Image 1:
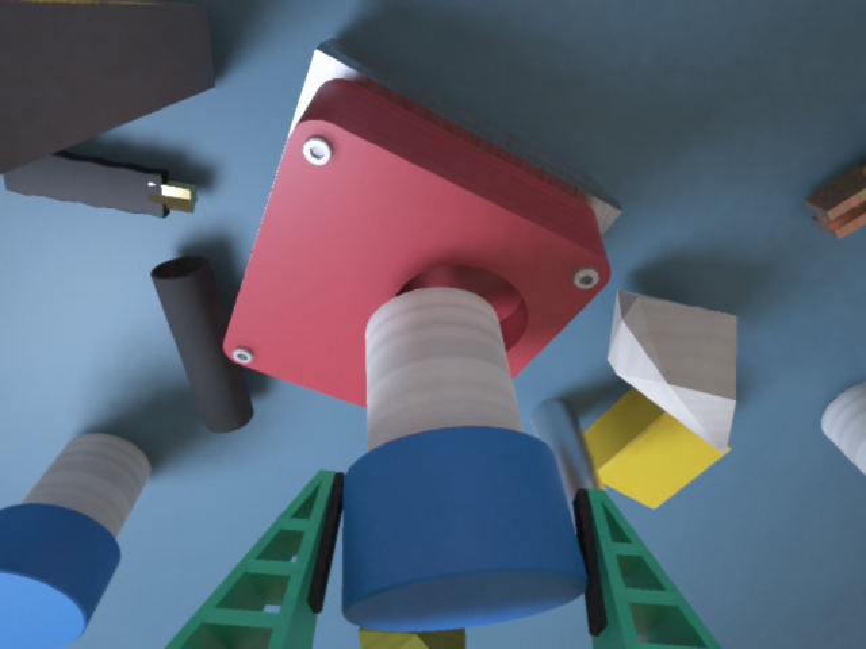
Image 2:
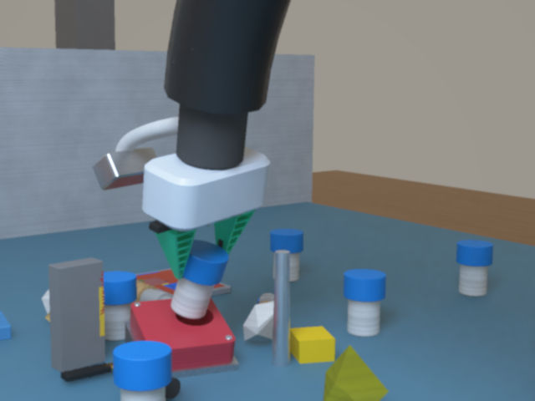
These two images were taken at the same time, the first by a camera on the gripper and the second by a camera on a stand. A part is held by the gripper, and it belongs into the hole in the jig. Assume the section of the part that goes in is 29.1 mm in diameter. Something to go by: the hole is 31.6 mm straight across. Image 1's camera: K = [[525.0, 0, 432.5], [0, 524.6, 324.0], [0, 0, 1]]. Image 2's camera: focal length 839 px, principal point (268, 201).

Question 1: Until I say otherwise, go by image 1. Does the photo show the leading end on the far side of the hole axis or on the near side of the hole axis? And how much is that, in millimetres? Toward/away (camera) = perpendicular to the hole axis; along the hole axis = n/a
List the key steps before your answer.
Image 1: leading end at (432, 328), hole at (459, 319)
Image 2: leading end at (187, 310), hole at (194, 315)
Let g be the gap along the axis, d the offset away from image 1's camera, and s the offset to the right in image 1
s ≈ -5.9 mm
In image 1 it looks 2.3 mm out along the axis: 0.69 g + 0.72 d + 0.03 s = 2.3
In image 2 it looks 4.1 mm out along the axis: 0.86 g - 0.38 d + 0.36 s = 4.1
Solving: g = 6.2 mm, d = -2.5 mm
So: 2.5 mm to the near side

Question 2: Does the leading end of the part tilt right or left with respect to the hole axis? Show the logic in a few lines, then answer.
Leading end at (432, 328)
50 mm back along its center line: (461, 570)
If it were straight, that would be at (408, 558)
The difference has a component of 54.4 px right
At about 6.4 px/mm, that's 54.4 / 6.4 = 8.5 mm
Its rear end leans asin(8.5 / 50) = 10° that way, so its leading end points left
So: left

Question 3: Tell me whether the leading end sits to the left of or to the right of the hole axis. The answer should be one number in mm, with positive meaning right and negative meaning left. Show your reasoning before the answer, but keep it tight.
Leading end at (432, 328), hole at (459, 319)
Gap along the axis ≈ 6.1 mm
Pushed straight in, it lands at (434, 309)
Its miss has a component of 25.7 px left
Scale that way ≈ 4.35 px/mm
Offset = 25.7 / 4.35 = 5.9 mm
So: -5.9

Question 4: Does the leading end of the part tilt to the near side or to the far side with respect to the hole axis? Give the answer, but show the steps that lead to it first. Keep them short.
If it were straight, the part would be seen about 45° from end-on
It's seen about 51° from end-on
Its rear end leans 51 - 45 = 6° to the far side, so its leading end points to the near side
So: near side
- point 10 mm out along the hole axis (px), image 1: (457, 351)
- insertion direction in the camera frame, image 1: [0.07, -0.70, 0.71]
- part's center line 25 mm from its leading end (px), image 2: (195, 283)
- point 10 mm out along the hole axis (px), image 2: (195, 305)
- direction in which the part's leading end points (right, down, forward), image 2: [-0.30, 0.90, 0.33]
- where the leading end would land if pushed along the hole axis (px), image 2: (187, 316)

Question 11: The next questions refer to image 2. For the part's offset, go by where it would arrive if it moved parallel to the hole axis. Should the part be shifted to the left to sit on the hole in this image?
No
